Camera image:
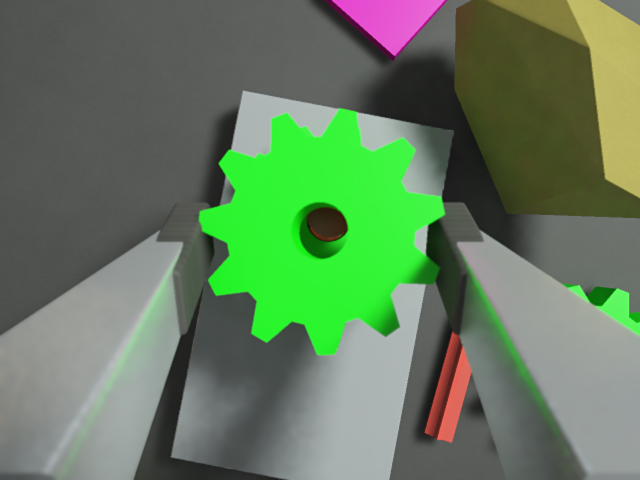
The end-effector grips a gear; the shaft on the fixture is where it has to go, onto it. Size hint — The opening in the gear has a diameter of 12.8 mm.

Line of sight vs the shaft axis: 4°
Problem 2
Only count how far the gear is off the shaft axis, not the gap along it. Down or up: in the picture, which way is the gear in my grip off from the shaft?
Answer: down
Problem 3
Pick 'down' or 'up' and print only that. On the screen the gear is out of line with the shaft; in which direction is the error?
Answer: down
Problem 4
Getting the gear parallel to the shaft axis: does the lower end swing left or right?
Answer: Left
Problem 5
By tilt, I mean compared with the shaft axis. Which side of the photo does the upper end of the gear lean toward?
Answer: The left.
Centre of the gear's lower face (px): [325, 233]
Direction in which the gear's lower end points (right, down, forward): [0.09, 0.03, 1.00]
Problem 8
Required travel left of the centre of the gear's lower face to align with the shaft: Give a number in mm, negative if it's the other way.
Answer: -1
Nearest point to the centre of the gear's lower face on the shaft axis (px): [330, 213]
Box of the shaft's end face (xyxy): [306, 191, 353, 237]
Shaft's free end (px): [330, 214]
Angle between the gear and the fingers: 28°
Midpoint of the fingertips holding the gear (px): [319, 229]
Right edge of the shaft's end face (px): [353, 214]
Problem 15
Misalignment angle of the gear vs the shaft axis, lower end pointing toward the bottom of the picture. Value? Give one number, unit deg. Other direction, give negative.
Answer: 0
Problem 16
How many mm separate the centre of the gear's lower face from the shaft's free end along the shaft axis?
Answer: Can't tell exactly from nearly end-on: probably 0 to 11 mm. A look from the side would help.
